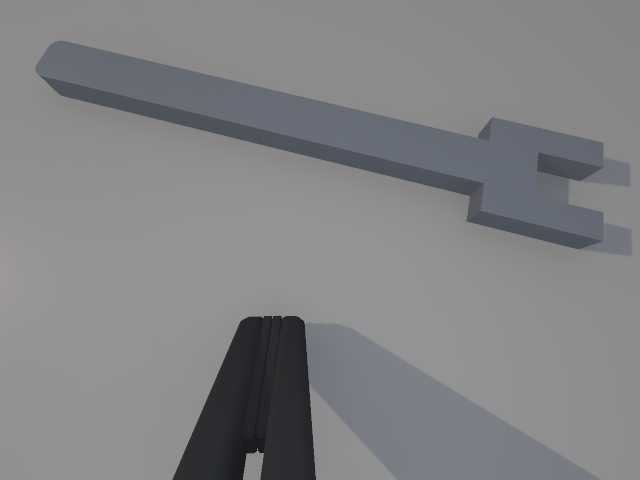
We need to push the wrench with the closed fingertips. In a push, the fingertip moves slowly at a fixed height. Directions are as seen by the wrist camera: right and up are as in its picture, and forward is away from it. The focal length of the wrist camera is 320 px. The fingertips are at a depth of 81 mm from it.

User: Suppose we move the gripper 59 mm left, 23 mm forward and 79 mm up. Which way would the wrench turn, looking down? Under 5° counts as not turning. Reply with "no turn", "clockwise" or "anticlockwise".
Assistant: clockwise

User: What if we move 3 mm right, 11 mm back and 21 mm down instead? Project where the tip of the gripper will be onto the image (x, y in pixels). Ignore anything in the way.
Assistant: (279, 432)
